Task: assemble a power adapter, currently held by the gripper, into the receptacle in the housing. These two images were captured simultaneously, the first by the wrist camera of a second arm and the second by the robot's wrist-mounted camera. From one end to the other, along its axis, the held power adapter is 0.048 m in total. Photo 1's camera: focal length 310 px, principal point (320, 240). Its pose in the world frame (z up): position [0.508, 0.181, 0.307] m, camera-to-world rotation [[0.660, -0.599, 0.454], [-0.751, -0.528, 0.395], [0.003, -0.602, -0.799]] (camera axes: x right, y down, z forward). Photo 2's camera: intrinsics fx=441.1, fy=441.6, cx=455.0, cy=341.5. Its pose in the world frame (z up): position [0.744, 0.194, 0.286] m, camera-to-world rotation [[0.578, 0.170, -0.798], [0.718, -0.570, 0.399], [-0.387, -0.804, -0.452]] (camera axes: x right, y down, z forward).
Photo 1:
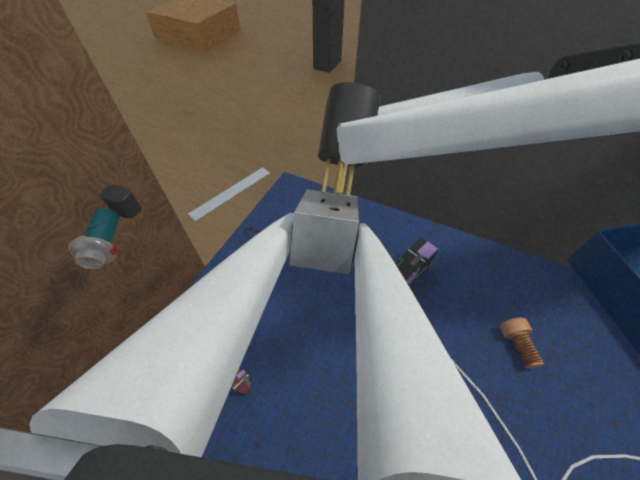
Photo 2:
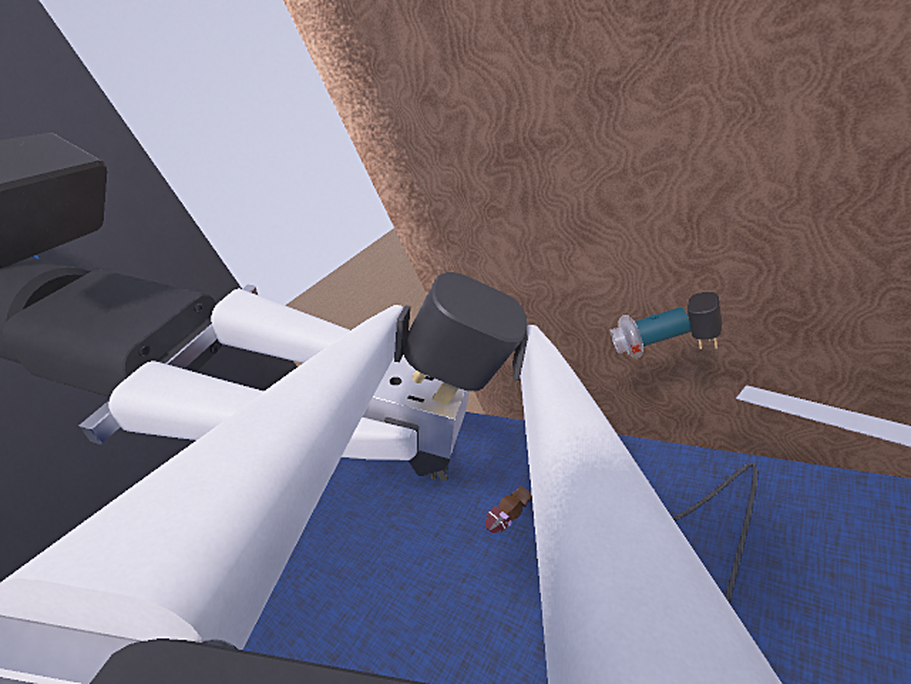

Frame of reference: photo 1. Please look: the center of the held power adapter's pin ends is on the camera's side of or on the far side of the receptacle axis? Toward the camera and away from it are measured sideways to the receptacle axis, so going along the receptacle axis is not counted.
Far side

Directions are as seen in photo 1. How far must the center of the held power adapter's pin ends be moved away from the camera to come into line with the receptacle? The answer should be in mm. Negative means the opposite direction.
-9.0

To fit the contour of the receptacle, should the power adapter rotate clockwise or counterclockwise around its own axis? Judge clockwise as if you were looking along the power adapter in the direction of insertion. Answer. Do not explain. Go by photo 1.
Clockwise

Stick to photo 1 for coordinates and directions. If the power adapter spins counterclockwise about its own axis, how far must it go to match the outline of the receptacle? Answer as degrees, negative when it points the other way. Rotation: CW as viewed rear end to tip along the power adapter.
-8

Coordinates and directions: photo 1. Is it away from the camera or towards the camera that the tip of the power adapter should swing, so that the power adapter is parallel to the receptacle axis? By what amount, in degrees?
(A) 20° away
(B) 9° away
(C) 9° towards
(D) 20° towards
A
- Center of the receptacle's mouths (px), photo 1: (335, 205)
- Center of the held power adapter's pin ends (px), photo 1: (336, 194)
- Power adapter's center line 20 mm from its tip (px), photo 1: (343, 154)
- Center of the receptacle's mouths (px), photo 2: (409, 384)
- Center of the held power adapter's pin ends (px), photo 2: (430, 384)
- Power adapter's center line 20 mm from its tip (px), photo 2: (449, 354)
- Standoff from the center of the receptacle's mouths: 3.2 mm
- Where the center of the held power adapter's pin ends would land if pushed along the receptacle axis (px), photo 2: (430, 389)
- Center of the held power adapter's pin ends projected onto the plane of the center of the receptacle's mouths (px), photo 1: (335, 200)
